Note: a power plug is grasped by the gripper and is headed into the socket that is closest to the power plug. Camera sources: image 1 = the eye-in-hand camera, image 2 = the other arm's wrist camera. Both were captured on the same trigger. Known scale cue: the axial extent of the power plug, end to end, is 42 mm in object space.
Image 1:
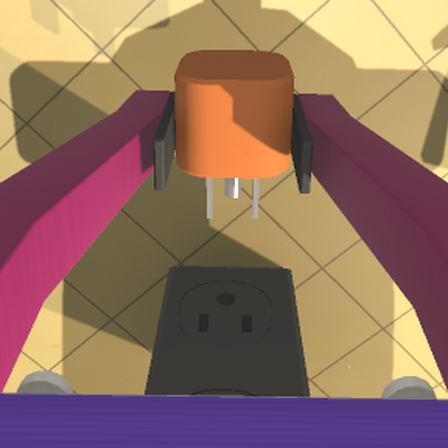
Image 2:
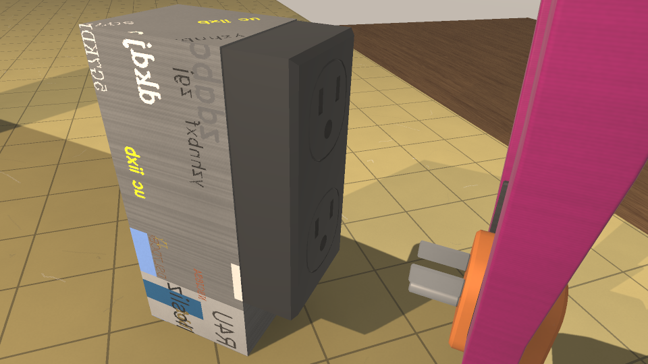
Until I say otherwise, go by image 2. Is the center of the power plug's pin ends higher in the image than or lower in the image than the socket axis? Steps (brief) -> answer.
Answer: Leading end at [412, 271], socket at [323, 230]
Gap along the axis ≈ 33.0 mm
Pushed straight in, it lands at [321, 243]
Its miss has a component of 13.3 px down in the image
Scale that way ≈ 2.82 px/mm
Offset = 13.3 / 2.82 = 4.7 mm
Answer: Lower

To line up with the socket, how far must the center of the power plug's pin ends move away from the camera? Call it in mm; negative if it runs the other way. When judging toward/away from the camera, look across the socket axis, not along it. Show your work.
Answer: Image 2: leading end at [412, 271], socket at [323, 230]
Image 1: leading end at [232, 205], socket at [225, 311]
Let g be the gap along the axis, d the offset away from image 2's camera, and s the offset downward in image 2
s ≈ 4.7 mm
In image 2 it looks 32.2 mm out along the axis: 0.95 g + 0.3 d = 32.2
In image 1 it looks 1.4 mm across the axis (right is positive): -0.75 d + 0.66 s = 1.4
Solving: g = 33.2 mm, d = 2.3 mm
Answer: -2.3
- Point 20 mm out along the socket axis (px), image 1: [226, 253]
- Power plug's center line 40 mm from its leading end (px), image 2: [542, 311]
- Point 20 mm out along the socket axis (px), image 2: [377, 246]
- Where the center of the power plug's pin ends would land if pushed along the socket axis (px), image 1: [230, 300]
